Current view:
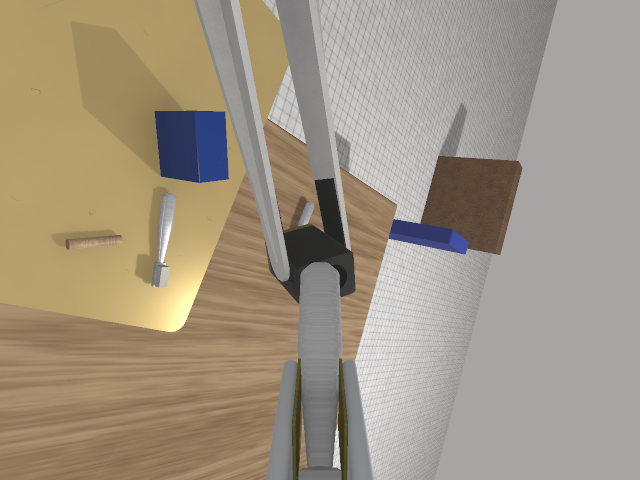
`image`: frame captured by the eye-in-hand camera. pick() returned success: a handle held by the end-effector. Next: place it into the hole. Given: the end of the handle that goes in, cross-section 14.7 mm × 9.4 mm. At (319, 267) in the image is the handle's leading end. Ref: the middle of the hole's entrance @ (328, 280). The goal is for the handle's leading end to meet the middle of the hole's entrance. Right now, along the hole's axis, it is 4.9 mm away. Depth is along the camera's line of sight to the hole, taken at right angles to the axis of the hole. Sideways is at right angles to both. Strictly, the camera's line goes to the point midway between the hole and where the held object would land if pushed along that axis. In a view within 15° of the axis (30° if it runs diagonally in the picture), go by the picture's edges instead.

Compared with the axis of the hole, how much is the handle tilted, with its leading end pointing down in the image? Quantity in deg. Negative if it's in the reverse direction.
-34.6
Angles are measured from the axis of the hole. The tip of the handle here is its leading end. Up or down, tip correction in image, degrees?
Down 34.6°
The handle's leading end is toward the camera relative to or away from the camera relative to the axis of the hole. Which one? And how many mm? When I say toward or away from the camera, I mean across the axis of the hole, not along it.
Toward, 11.3 mm
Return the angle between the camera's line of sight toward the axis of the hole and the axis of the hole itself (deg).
38.6 degrees
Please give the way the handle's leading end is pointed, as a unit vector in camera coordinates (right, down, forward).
[0.00, -0.70, 0.71]
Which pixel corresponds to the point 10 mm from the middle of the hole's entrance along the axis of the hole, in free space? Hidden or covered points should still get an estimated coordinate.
(340, 291)
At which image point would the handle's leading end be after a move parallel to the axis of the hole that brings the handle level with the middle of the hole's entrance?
(314, 262)
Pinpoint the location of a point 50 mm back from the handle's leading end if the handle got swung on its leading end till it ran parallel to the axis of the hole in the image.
(398, 335)
